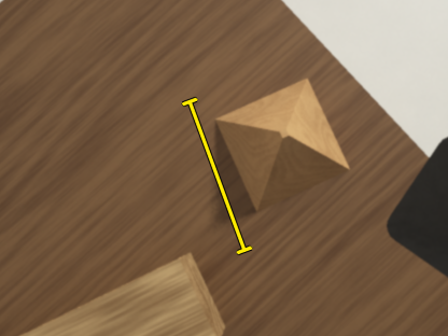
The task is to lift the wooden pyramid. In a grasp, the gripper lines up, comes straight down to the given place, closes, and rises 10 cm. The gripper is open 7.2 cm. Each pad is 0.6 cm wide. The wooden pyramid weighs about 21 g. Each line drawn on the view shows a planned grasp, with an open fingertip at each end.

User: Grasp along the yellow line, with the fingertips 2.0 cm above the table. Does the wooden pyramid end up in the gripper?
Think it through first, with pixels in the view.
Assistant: Open fingertips: (189, 101) and (244, 250)
Way in: clear.
Between the pads: nothing. They close 1.7 cm to the side of it.
Answer: No.
